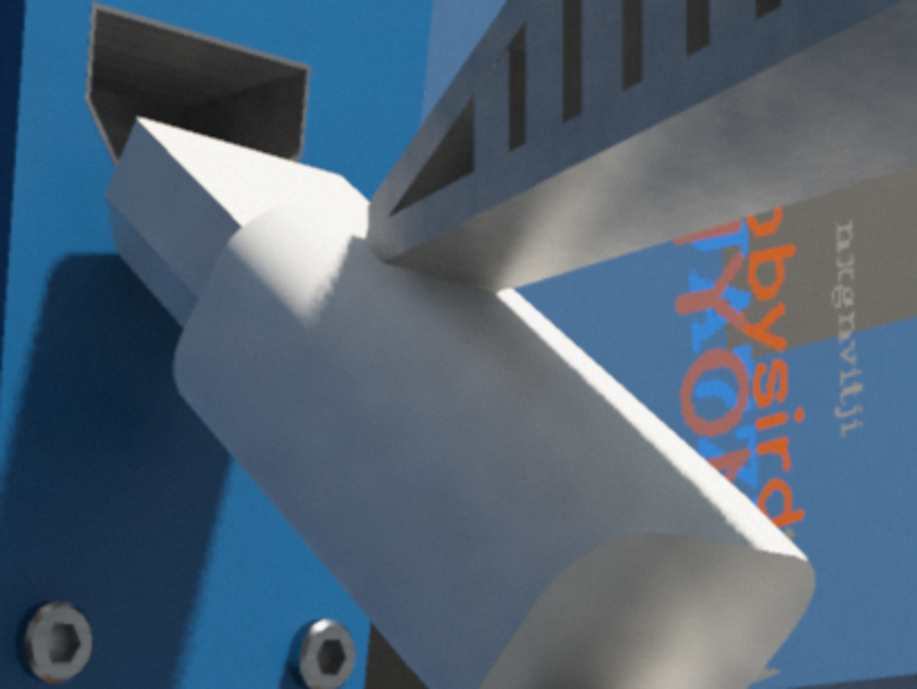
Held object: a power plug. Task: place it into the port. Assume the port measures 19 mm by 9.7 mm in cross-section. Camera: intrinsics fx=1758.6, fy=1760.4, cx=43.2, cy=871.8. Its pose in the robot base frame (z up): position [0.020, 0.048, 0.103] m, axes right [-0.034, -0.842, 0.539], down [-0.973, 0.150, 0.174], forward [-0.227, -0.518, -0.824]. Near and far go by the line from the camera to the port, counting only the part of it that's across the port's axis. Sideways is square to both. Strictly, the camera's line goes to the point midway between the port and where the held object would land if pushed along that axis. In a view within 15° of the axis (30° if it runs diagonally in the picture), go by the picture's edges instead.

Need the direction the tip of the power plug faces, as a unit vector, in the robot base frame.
[0.56, -0.07, -0.83]
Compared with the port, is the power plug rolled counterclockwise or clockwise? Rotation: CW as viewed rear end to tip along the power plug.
Clockwise
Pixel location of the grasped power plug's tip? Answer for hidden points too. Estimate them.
[212, 207]
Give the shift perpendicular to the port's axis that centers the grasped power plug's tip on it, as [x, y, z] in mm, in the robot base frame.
[6.8, -0.9, 0.0]
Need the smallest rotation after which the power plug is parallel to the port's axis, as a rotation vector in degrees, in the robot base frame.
[5, 34, 0]
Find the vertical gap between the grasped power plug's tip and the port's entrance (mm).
2.6 mm
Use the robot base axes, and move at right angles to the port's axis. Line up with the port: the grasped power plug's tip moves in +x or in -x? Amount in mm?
+x, 6.8 mm
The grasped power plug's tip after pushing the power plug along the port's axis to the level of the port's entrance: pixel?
[190, 212]
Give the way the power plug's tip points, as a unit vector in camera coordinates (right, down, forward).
[-0.40, -0.70, 0.60]
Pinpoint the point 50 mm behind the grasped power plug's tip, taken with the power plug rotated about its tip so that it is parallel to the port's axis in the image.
[857, 63]
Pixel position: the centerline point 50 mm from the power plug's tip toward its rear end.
[634, 640]
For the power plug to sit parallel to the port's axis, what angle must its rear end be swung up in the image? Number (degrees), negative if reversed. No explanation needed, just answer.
31
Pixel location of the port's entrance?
[199, 112]
